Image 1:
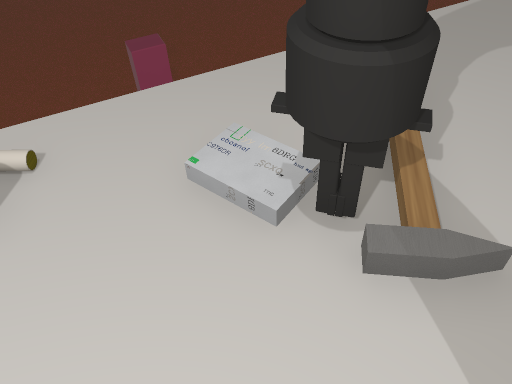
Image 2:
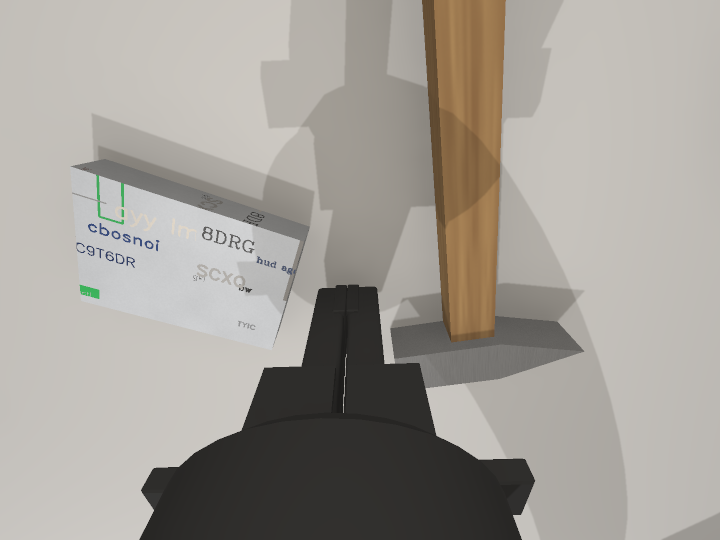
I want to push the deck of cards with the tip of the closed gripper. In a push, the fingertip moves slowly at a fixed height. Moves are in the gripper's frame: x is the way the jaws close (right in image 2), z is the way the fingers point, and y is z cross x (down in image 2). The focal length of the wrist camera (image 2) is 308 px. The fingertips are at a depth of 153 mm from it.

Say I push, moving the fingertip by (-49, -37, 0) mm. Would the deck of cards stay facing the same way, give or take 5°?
No

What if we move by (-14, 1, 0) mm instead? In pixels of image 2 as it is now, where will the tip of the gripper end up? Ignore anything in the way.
(320, 308)

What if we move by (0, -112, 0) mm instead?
(329, 23)

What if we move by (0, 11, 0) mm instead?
(349, 322)

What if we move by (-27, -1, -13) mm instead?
(290, 322)
